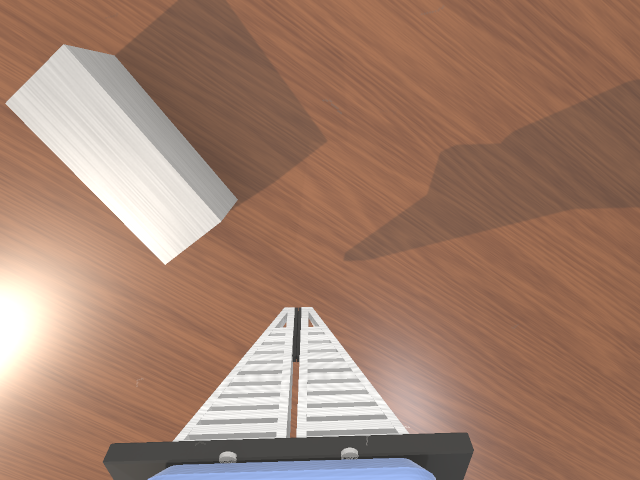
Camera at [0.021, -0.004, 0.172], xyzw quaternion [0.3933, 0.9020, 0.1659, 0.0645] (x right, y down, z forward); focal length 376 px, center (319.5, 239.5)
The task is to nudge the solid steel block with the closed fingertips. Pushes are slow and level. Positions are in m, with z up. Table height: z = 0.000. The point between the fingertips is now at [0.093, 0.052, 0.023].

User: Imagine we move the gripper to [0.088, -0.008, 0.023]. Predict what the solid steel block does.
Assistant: It slides along with almost no turn.

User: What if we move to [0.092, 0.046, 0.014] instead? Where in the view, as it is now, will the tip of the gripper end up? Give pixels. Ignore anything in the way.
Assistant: [289, 292]

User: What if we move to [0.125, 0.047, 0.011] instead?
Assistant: [248, 334]
